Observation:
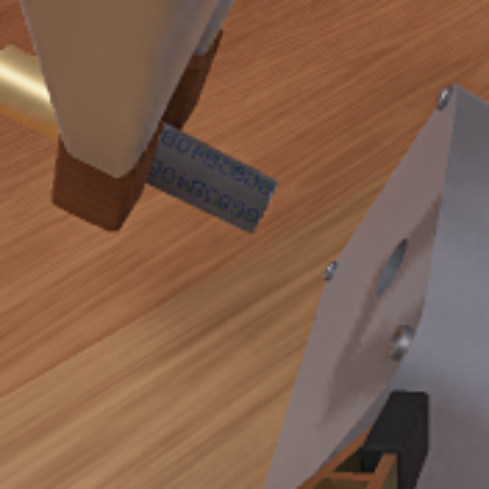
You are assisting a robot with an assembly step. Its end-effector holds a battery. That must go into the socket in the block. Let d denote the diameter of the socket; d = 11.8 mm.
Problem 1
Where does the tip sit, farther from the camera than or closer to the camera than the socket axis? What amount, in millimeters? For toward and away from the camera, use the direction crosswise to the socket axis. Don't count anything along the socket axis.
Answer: Can't tell exactly from this view: probably between 1 mm closer and 10 mm farther. I'd look again from closer, or from another side.
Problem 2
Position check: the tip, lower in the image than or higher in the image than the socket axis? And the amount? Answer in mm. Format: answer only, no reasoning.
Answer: 1 mm lower
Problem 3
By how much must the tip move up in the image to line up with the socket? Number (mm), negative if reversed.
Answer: 1
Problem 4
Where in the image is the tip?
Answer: (265, 207)
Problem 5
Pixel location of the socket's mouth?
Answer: (391, 267)
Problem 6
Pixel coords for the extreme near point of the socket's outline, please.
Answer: (397, 270)
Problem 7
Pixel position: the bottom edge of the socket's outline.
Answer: (377, 295)
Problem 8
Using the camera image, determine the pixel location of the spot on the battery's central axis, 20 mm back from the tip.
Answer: (151, 151)
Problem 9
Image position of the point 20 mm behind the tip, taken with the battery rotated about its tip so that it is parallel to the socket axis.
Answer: (151, 151)
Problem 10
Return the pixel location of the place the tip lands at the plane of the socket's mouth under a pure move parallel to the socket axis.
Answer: (388, 269)
